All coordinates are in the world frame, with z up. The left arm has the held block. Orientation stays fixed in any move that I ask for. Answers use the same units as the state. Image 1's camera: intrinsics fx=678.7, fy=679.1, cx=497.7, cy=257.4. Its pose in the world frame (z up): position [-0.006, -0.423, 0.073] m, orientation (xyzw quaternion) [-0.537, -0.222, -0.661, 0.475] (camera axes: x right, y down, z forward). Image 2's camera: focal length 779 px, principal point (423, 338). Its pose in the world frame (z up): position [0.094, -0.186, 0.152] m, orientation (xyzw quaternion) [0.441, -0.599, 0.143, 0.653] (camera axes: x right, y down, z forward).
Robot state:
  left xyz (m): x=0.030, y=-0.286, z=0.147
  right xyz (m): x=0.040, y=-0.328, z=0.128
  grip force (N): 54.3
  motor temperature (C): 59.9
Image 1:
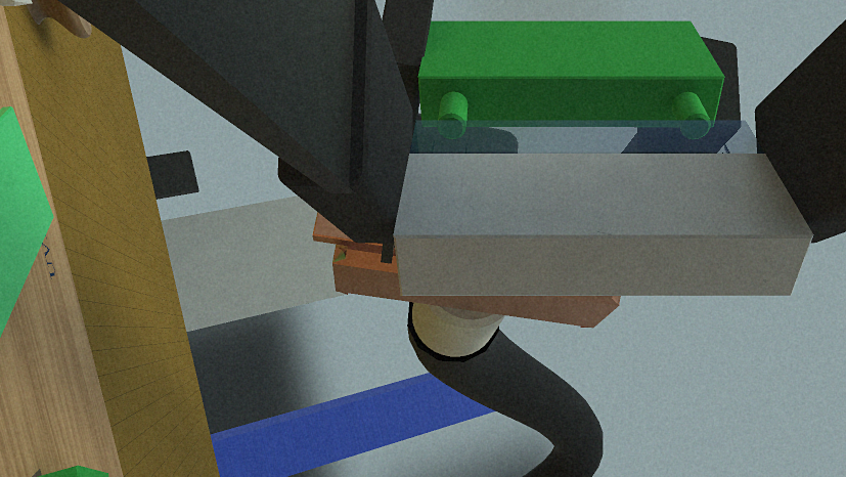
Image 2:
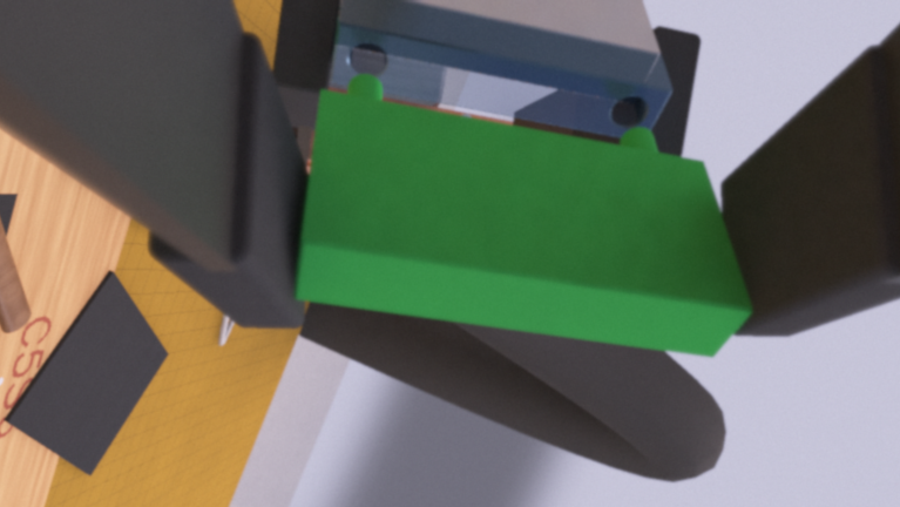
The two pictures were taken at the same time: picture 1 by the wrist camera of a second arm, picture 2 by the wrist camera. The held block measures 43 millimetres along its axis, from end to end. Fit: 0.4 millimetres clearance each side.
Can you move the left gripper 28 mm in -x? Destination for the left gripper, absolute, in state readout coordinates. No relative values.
x=0.002, y=-0.286, z=0.147
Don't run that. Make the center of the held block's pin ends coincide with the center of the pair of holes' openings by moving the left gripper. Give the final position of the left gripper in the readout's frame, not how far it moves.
x=0.031, y=-0.293, z=0.144
